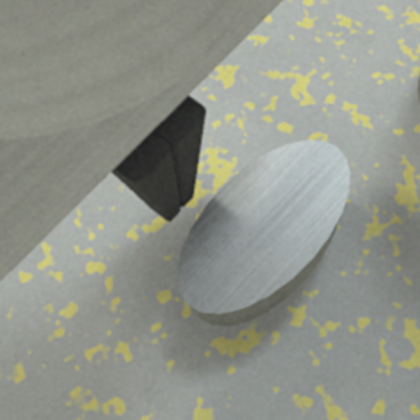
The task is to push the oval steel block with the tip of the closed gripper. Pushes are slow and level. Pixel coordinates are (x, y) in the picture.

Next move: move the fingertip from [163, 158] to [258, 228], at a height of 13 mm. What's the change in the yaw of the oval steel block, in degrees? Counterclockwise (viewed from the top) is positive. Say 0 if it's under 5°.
0
